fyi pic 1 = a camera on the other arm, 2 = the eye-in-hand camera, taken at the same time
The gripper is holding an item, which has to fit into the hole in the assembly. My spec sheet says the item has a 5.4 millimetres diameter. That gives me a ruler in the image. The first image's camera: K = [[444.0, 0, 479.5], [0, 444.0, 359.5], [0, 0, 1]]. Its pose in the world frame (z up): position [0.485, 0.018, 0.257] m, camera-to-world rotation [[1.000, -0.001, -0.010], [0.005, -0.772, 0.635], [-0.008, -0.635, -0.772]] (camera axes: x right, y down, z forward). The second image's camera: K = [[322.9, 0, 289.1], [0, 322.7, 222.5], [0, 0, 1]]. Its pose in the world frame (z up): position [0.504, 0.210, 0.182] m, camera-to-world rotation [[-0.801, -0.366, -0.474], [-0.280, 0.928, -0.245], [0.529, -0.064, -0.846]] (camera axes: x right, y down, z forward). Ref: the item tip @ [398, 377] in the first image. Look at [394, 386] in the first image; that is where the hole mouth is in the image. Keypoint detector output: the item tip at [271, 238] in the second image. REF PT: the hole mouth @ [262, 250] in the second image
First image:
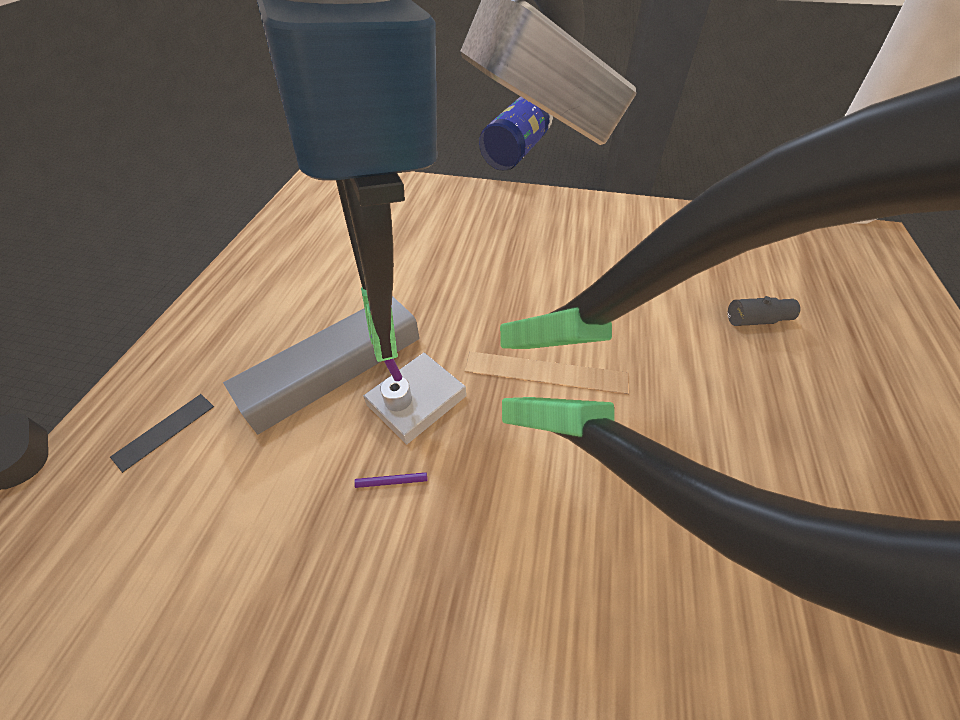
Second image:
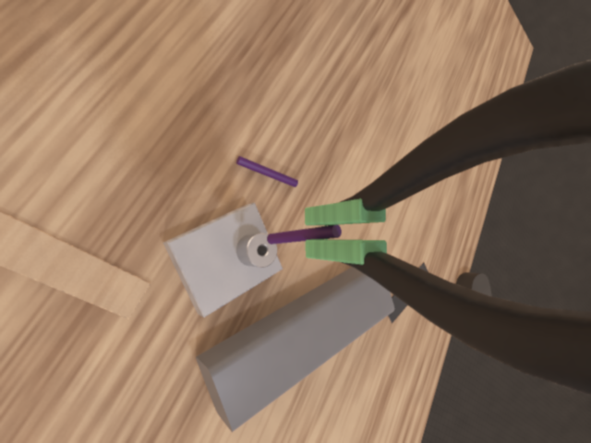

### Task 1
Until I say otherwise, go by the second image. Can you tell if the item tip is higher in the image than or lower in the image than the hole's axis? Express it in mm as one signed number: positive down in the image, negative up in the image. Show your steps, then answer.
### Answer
Tip at [271, 238], hole at [262, 250]
Gap along the axis ≈ 15.2 mm
Pushed straight in, it lands at [257, 239]
Its miss has a component of 10.8 px up in the image
Scale that way ≈ 1.87 px/mm
Offset = 10.8 / 1.87 = 5.8 mm
So: -5.8
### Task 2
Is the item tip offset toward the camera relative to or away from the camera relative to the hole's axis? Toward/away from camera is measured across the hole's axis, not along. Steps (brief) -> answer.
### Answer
The second image: tip at [271, 238], hole at [262, 250]
The first image: tip at [398, 377], hole at [394, 386]
Let g be the gap along the axis, d the offset away from the second image's camera, and s the offset downward in the second image
s ≈ -5.8 mm
In the second image it looks 4.0 mm out along the axis: 0.46 g + 0.89 d + 0.03 s = 4.0
In the first image it looks 4.8 mm out along the axis: 0.61 g - 0.02 d + 0.79 s = 4.8
Solving: g = 15.3 mm, d = -3.2 mm
So: Toward
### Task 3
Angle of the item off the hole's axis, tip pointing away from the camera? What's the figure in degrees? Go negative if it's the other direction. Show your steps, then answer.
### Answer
If it were straight, the item would be seen about 29° from end-on
It's seen about 37° from end-on
Its tail end leans 37 - 29 = 8° away from the camera, so its tip points toward the camera
So: -8
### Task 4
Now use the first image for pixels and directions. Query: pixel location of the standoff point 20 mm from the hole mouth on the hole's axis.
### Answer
[389, 367]
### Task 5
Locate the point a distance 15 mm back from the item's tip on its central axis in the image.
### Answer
[390, 364]
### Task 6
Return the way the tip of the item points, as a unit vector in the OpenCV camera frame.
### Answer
[0.12, 0.56, 0.82]
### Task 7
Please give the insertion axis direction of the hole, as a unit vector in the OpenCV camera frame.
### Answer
[0.01, 0.64, 0.77]
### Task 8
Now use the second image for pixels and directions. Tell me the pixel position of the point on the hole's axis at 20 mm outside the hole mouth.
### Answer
[281, 250]
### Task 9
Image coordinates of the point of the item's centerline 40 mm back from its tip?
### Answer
[331, 231]
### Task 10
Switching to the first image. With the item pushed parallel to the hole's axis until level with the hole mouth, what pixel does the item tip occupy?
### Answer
[401, 392]
